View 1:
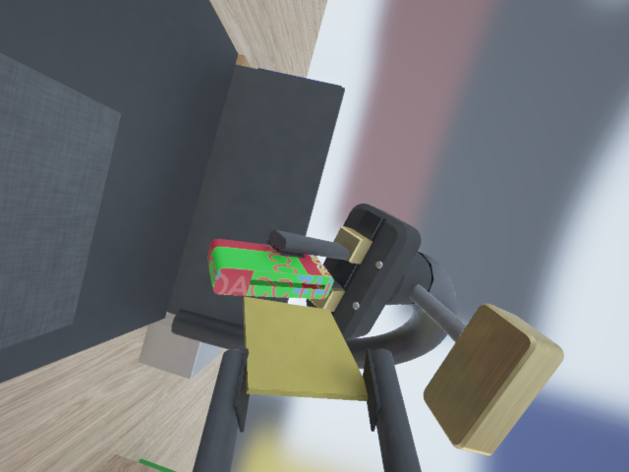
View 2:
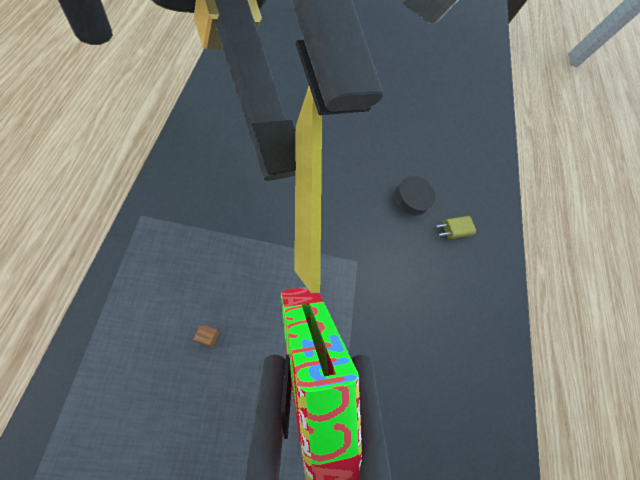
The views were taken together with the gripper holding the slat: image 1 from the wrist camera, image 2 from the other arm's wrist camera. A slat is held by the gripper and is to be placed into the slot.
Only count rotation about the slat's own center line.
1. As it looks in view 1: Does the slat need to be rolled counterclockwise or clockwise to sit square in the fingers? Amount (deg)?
counterclockwise, 17°
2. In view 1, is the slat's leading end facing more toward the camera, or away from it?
away
